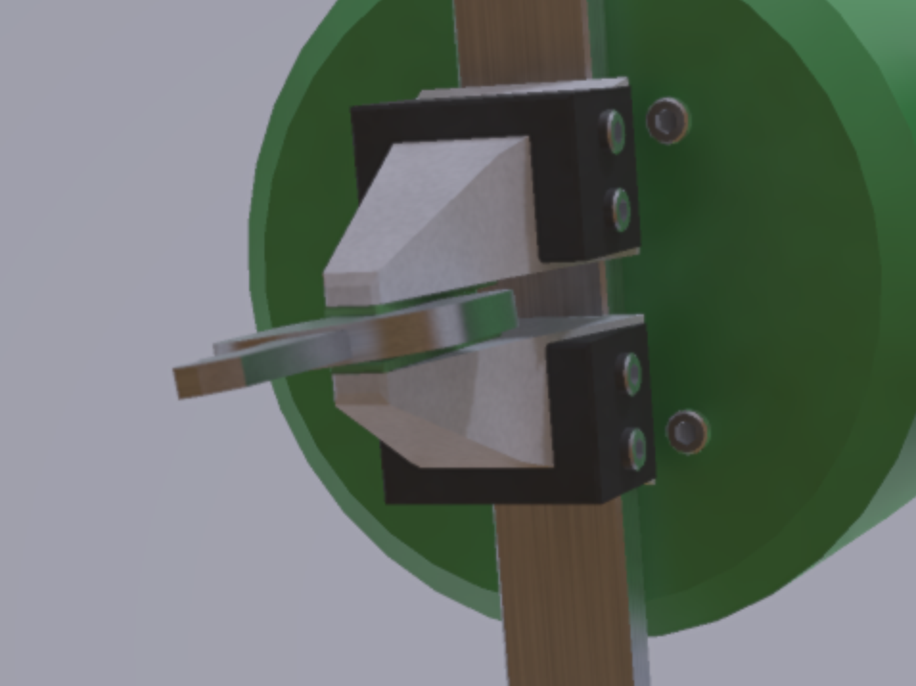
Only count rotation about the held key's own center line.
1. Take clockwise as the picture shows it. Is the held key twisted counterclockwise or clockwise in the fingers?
Counterclockwise
